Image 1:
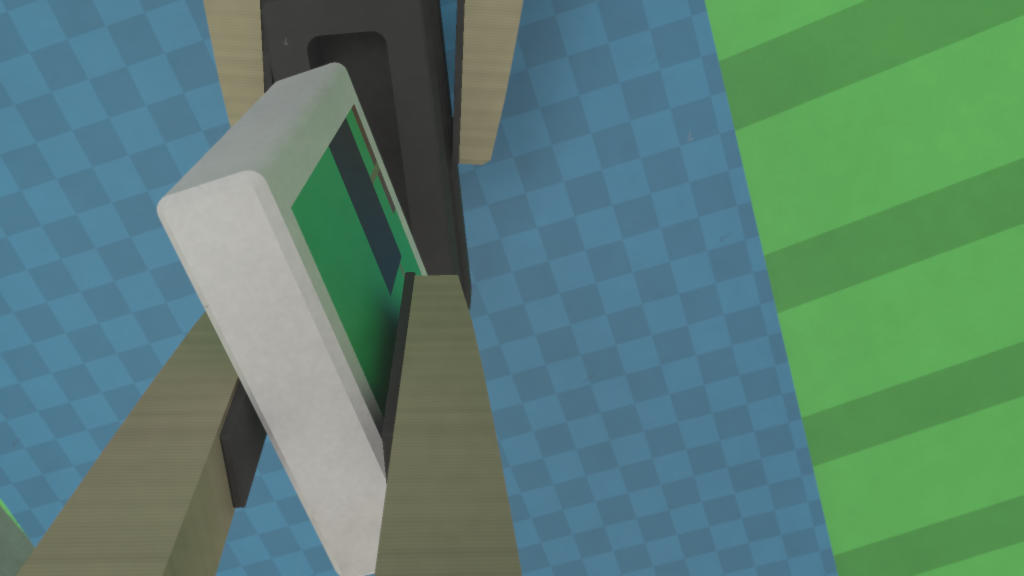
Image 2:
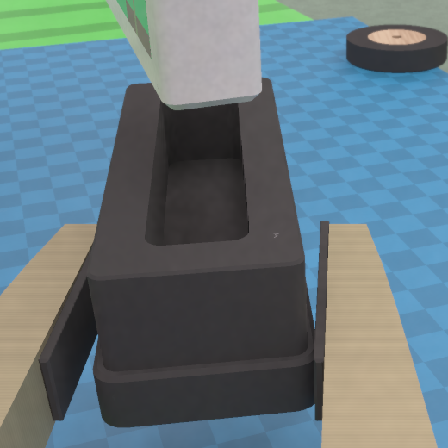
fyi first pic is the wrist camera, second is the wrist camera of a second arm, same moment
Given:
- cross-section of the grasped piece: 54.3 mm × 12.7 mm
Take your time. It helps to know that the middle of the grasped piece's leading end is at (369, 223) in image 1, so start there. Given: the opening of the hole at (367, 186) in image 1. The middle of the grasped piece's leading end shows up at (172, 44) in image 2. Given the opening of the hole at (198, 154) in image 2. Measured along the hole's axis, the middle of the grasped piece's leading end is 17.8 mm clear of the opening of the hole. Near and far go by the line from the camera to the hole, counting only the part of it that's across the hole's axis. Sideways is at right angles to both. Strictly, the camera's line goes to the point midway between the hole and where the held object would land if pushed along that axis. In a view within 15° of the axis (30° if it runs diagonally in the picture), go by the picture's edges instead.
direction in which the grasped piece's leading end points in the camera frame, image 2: [-0.01, 0.86, 0.52]
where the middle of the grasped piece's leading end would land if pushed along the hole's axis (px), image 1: (380, 189)
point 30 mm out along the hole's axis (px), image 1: (344, 247)
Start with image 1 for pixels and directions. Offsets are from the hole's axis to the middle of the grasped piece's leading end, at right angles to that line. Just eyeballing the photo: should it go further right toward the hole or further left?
It should go further left.
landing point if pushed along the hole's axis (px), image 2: (184, 153)
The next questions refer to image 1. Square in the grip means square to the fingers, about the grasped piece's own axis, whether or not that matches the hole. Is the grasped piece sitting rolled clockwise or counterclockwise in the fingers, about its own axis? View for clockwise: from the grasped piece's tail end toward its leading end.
counterclockwise
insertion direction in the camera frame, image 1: [-0.01, -0.41, 0.91]
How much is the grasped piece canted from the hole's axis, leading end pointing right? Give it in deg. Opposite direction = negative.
+1
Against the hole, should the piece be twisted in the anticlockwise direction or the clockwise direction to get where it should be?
clockwise
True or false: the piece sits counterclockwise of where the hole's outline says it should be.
True.
